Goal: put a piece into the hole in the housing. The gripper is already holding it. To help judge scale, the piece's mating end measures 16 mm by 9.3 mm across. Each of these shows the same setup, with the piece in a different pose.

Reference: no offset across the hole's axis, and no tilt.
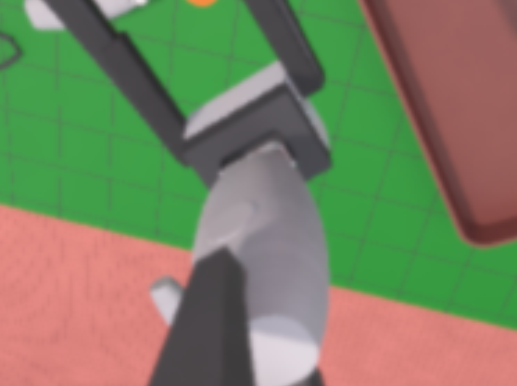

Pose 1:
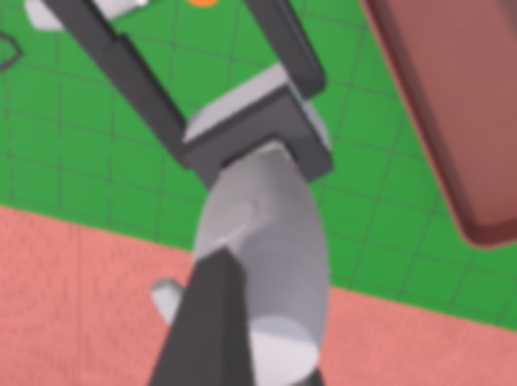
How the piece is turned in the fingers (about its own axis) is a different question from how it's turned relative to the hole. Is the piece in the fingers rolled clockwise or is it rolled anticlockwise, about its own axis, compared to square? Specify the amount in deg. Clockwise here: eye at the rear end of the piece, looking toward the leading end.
0°

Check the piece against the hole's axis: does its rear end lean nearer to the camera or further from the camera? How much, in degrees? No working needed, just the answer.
0°

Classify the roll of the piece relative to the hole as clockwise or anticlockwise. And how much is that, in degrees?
0°

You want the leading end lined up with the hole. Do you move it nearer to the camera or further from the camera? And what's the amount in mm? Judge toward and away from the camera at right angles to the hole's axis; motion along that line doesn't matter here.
0.1 mm nearer
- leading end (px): [258, 171]
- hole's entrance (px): [259, 163]
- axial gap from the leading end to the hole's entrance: 3.6 mm

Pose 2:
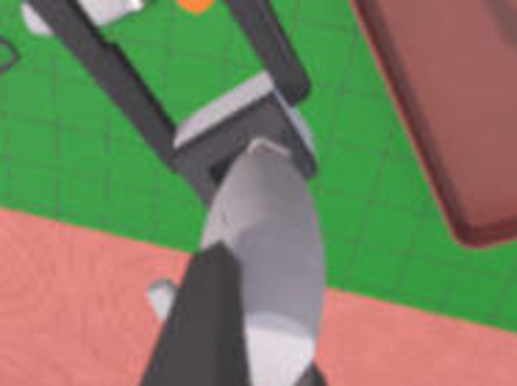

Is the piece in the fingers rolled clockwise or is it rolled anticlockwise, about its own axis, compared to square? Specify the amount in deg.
30° anticlockwise

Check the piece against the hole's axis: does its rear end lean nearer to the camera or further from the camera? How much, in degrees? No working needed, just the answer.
0°

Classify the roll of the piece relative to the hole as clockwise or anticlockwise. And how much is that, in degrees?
30° anticlockwise

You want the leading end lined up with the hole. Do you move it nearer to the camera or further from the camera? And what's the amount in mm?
3.5 mm further
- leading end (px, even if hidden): [258, 171]
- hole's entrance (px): [245, 168]
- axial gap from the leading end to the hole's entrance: 8.5 mm

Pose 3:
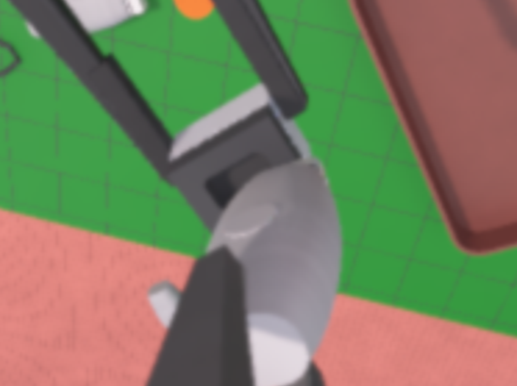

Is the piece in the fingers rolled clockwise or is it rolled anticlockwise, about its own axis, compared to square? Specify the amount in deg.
8° clockwise

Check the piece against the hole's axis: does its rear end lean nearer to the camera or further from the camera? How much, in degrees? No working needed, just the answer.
3° nearer

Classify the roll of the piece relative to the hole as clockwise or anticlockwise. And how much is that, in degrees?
9° clockwise

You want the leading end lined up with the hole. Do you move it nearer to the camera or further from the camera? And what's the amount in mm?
3.0 mm further
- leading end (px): [291, 182]
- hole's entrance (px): [241, 182]
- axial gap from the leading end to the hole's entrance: 6.3 mm

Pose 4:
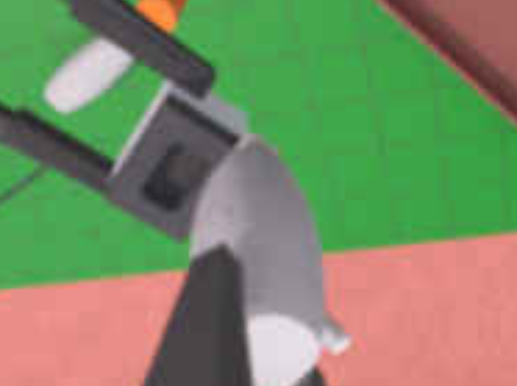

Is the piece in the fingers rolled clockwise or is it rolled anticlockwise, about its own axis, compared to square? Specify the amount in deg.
20° anticlockwise

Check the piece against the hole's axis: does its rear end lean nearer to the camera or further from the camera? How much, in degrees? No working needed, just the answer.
1° further

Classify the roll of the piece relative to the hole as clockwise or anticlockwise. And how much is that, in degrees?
4° clockwise

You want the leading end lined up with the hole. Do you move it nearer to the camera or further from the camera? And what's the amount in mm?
5.3 mm further
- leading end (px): [244, 166]
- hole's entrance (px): [174, 178]
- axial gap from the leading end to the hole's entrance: 0.5 mm

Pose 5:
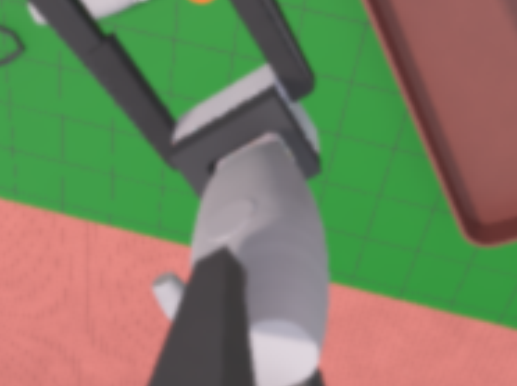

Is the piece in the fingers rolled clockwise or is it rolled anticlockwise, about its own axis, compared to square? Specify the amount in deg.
0°

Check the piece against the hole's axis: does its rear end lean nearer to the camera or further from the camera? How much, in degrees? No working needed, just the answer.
2° further

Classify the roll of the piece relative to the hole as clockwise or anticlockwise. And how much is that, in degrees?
0°

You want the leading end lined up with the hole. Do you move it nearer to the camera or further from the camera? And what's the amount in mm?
2.5 mm further
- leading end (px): [255, 161]
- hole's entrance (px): [245, 165]
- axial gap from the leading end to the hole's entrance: 2.9 mm

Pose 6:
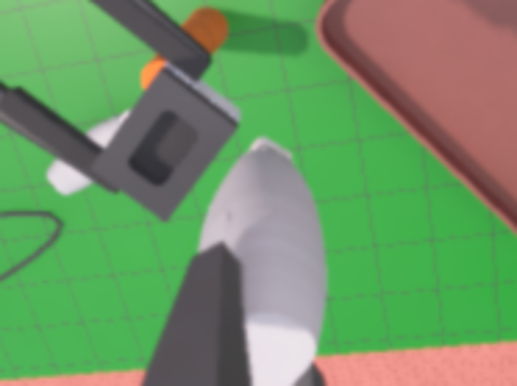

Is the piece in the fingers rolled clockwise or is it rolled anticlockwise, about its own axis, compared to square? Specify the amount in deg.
25° anticlockwise

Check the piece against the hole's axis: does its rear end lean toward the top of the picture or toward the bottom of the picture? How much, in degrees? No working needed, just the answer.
12° down

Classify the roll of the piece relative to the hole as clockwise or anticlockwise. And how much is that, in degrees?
4° anticlockwise

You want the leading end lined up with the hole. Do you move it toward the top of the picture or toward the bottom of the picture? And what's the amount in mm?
4.6 mm up
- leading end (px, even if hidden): [258, 171]
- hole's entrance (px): [162, 149]

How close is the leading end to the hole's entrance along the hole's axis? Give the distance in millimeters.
Can't tell exactly when looking along the axis: probably 0 to 9 mm. A look from the side would settle it.

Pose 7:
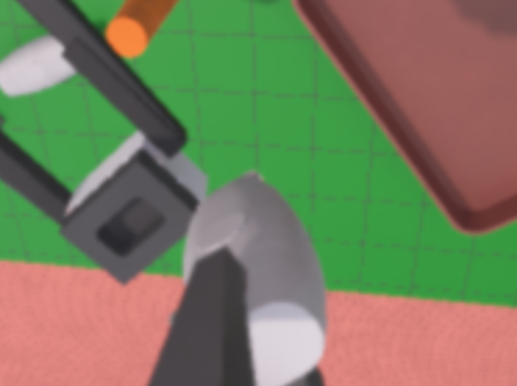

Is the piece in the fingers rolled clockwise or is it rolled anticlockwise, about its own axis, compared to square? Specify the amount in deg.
0°

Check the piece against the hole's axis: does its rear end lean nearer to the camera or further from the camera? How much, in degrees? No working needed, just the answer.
9° nearer

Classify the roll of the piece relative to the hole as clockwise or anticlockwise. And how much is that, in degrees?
10° clockwise

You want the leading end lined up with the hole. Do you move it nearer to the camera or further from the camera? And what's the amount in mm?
13.2 mm further
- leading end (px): [236, 201]
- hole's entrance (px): [130, 227]
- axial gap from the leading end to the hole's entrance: 2.9 mm
